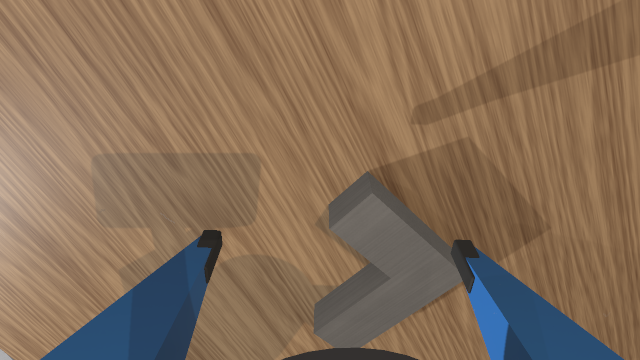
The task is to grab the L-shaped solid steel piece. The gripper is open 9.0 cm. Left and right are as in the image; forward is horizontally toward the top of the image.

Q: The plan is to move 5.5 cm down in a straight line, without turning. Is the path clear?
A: No.
